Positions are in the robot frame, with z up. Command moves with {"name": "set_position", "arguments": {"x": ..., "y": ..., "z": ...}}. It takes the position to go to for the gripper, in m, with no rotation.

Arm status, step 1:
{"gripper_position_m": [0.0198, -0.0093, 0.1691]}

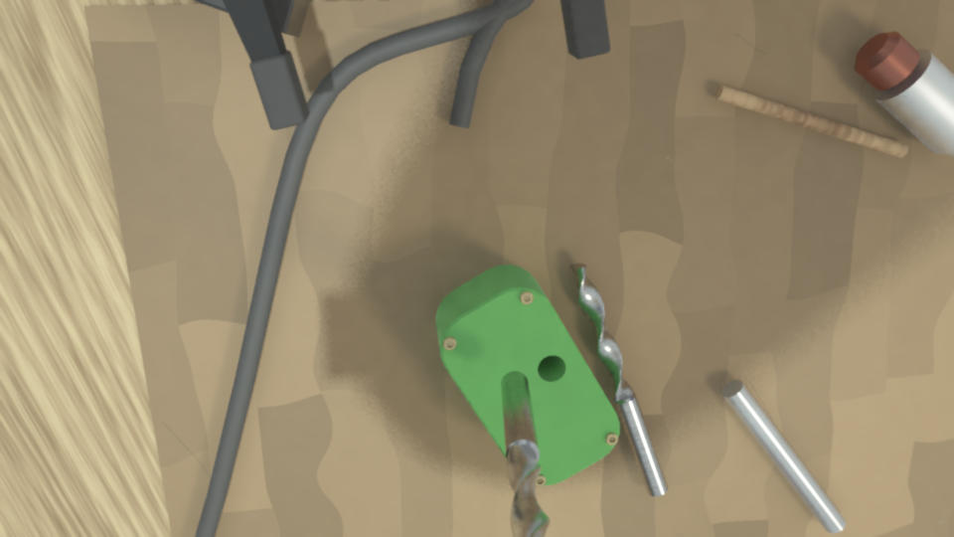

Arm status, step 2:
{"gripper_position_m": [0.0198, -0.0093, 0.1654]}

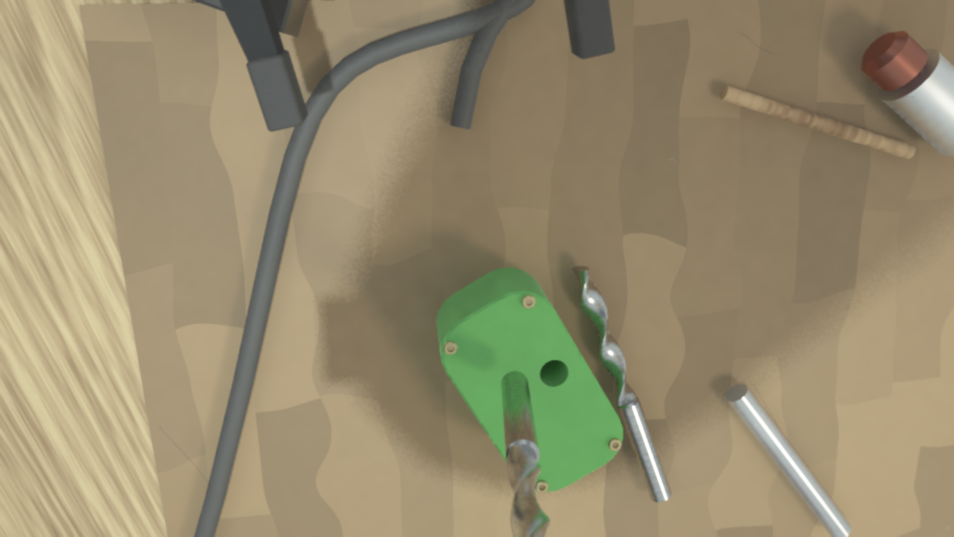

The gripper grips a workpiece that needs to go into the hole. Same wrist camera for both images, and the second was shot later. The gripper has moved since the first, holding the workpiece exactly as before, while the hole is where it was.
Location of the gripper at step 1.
[0.0198, -0.0093, 0.1691]
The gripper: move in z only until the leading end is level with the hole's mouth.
{"name": "set_position", "arguments": {"x": 0.0198, "y": -0.0093, "z": 0.1572}}
